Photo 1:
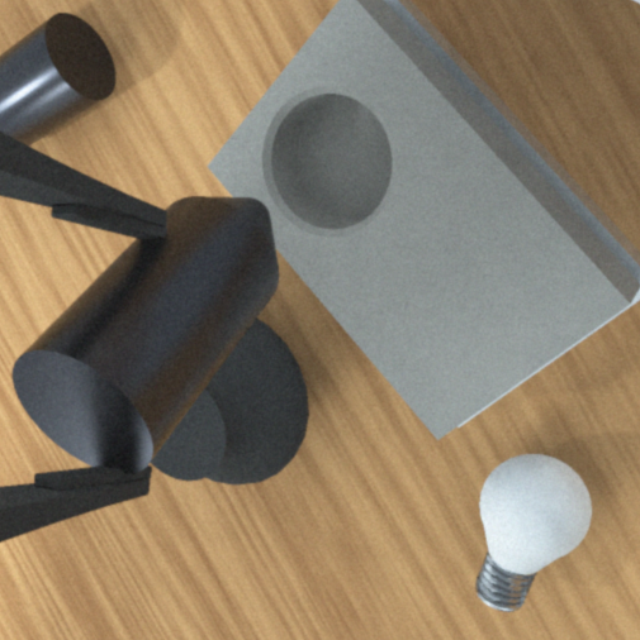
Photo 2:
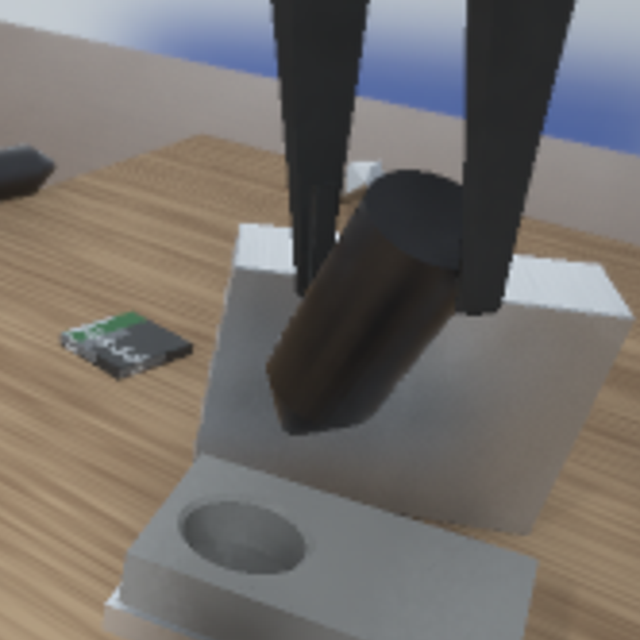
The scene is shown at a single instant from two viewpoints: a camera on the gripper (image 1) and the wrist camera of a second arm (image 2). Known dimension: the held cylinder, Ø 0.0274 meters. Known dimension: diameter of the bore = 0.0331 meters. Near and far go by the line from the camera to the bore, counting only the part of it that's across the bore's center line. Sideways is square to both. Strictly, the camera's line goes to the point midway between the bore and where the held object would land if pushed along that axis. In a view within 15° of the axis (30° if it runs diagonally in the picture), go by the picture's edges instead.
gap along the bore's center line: 37.6 mm
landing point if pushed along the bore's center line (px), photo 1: (331, 188)
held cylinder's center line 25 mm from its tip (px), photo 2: (341, 354)
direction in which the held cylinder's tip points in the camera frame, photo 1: [0.45, -0.63, 0.63]
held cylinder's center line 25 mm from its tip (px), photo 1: (196, 281)
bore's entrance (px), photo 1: (326, 163)
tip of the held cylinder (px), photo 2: (293, 423)
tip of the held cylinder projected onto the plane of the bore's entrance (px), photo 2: (260, 544)
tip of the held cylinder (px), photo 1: (254, 213)
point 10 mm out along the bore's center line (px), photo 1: (307, 168)
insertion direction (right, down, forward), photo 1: [0.52, -0.30, 0.80]
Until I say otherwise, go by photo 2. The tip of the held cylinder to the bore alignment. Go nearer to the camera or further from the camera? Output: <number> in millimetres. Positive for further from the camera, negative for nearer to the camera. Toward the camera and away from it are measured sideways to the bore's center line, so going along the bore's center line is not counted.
4.1
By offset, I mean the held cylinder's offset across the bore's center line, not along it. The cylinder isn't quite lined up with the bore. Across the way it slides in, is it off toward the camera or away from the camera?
toward
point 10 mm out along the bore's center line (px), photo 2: (253, 502)
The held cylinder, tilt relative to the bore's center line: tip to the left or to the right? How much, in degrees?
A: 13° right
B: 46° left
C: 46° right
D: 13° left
D
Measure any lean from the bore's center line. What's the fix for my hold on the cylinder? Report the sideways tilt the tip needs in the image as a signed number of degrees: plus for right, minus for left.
13°
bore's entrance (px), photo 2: (245, 531)
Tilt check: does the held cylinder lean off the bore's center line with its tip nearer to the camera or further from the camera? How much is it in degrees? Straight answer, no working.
17° further
